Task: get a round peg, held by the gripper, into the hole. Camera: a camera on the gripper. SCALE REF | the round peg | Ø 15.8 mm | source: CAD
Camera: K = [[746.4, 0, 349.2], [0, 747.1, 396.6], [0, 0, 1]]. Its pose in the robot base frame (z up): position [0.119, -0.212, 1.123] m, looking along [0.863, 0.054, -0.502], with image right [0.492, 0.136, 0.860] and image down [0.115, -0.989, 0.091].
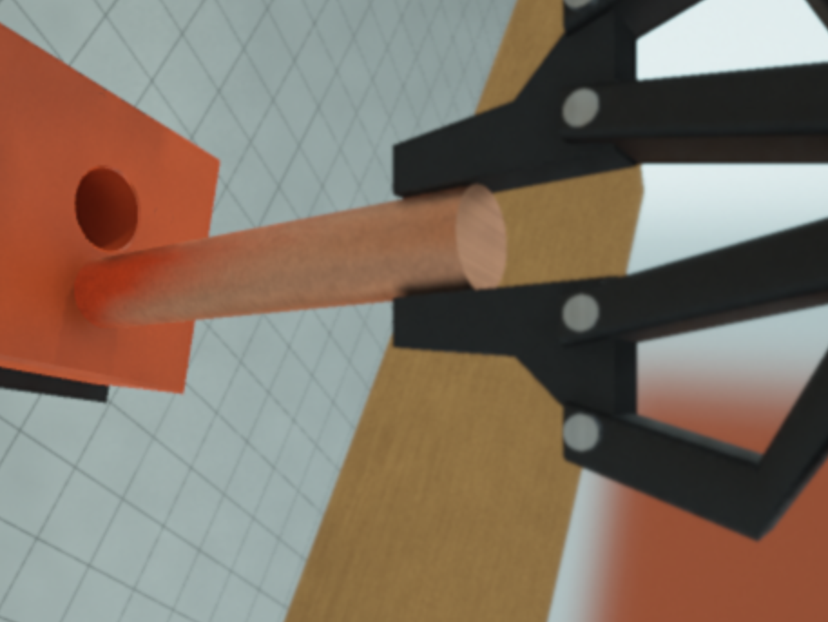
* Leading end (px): [105, 293]
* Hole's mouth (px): [109, 209]
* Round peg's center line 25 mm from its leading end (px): [176, 283]
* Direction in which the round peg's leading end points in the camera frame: [-0.79, 0.00, 0.62]
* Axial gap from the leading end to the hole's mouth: 0.003 m
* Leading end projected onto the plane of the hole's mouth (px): [95, 293]
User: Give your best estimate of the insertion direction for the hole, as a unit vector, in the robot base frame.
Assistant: [0.00, 0.00, -1.00]
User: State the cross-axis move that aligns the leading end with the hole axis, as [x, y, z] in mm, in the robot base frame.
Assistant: [0.2, 19.7, 0.0]
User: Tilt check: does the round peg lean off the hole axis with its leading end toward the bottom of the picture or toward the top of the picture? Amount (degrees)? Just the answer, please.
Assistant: 6 deg down
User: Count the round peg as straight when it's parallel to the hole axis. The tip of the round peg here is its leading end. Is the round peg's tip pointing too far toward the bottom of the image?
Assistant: Yes
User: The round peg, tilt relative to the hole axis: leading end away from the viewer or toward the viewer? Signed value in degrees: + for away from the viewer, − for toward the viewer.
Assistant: +7
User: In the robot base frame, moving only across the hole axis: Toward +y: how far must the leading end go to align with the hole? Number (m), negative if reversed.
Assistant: +0.020
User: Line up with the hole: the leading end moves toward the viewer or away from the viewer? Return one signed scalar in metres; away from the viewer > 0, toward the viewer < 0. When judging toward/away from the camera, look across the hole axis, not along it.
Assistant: +0.006
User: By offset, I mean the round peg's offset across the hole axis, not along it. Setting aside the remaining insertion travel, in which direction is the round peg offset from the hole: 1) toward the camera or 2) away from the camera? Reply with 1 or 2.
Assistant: 1
